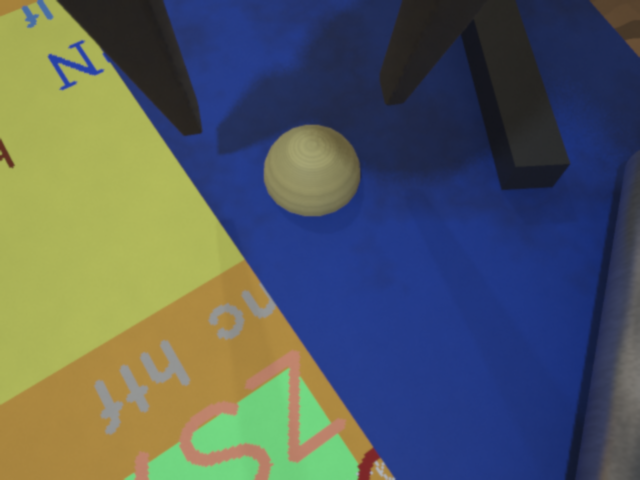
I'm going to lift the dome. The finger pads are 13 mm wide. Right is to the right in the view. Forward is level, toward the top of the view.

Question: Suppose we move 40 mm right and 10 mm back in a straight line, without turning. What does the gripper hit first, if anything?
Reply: Nothing
